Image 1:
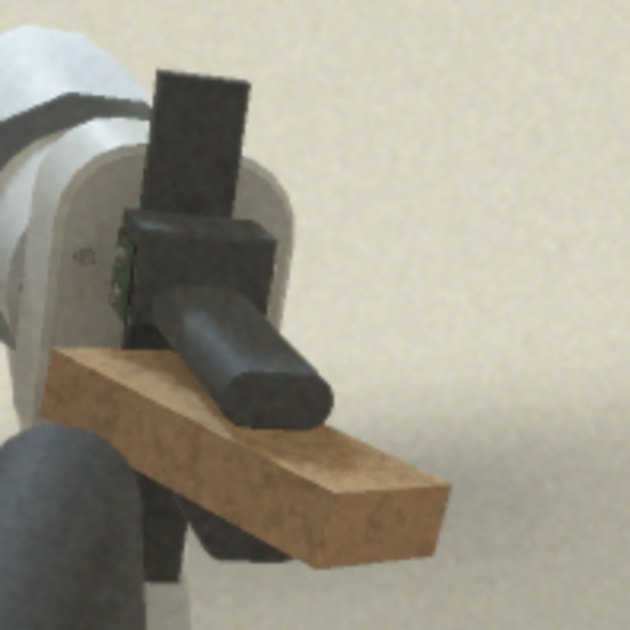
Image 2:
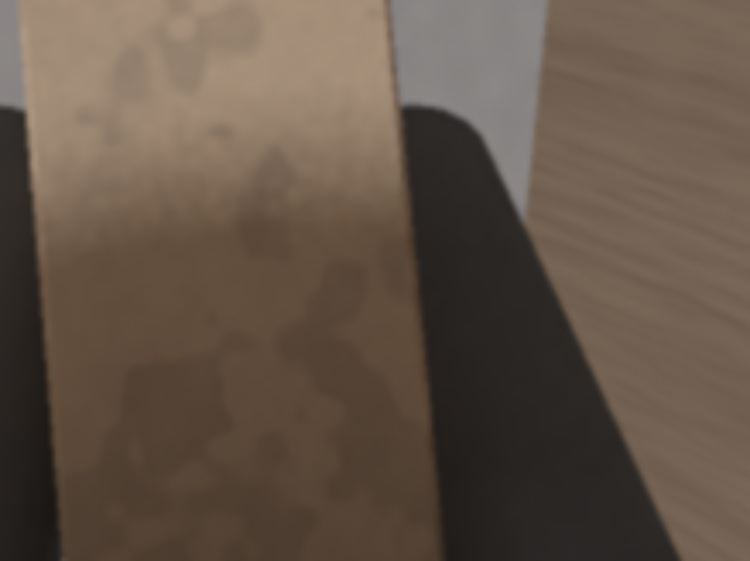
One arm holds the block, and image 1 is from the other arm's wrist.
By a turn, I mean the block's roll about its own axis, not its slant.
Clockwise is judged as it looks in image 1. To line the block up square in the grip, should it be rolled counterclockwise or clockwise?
Counterclockwise

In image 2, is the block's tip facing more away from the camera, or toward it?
Away

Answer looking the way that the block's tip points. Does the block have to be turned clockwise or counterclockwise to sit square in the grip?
Clockwise
